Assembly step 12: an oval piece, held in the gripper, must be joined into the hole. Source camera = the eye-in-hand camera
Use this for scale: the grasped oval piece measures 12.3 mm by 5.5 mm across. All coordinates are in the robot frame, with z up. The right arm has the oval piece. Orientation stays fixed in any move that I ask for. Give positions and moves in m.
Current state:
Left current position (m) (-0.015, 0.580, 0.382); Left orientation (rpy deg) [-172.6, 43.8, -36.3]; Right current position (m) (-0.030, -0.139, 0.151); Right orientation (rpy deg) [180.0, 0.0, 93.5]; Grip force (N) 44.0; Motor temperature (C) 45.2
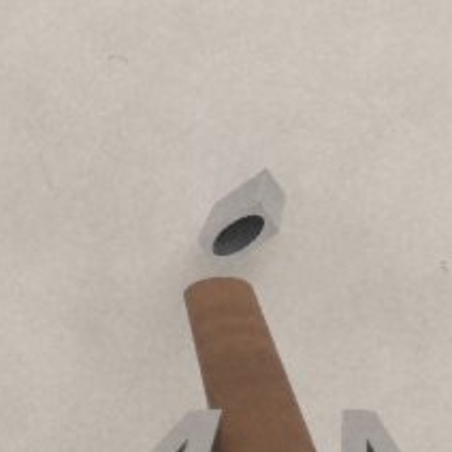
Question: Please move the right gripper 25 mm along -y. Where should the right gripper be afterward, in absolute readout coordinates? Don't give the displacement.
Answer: (-0.030, -0.164, 0.151)
